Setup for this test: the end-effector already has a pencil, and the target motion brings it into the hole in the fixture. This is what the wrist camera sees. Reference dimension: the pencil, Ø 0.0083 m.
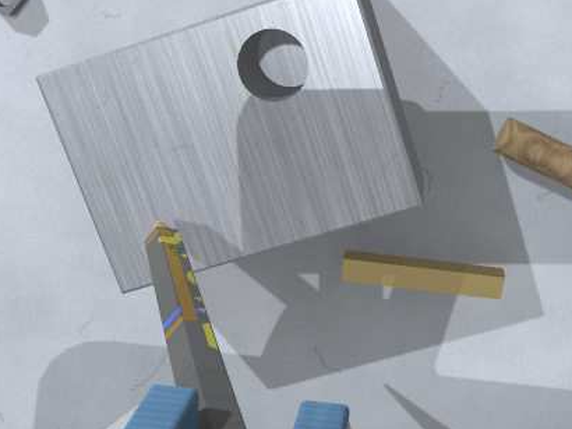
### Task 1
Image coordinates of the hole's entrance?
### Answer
[272, 65]
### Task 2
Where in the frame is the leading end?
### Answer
[158, 222]
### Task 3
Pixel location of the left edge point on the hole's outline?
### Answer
[237, 65]
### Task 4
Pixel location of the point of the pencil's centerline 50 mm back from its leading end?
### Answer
[179, 298]
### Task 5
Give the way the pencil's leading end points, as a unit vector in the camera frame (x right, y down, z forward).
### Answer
[-0.25, -0.33, 0.91]
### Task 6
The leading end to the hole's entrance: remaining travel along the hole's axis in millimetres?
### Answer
Hard to tell when looking along the axis: probably 13 to 37 mm. A look from the side would settle it.
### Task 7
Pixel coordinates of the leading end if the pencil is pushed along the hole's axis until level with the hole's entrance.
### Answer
[175, 205]
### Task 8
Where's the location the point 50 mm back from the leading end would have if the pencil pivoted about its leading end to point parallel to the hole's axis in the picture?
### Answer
[84, 293]
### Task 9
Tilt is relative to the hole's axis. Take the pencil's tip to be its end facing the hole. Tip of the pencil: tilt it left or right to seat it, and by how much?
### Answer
Right by 18.6°
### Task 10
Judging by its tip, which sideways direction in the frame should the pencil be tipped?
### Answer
Right
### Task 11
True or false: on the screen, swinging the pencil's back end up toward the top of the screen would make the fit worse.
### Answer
False
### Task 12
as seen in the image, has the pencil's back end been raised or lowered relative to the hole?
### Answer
it's been lowered.
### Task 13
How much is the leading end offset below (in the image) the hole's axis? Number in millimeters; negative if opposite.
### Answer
32.1
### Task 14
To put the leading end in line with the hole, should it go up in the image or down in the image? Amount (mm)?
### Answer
up, 32.1 mm
